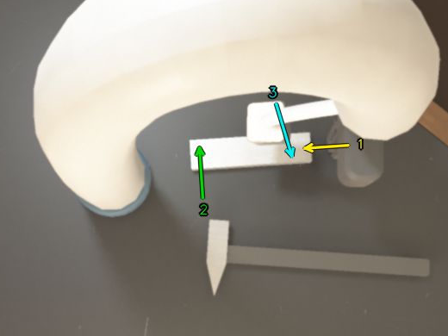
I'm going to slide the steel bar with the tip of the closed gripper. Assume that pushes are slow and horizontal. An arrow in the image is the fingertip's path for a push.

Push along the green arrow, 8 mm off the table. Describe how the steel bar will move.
It slides, and turns clockwise by about 25° (seen from above).
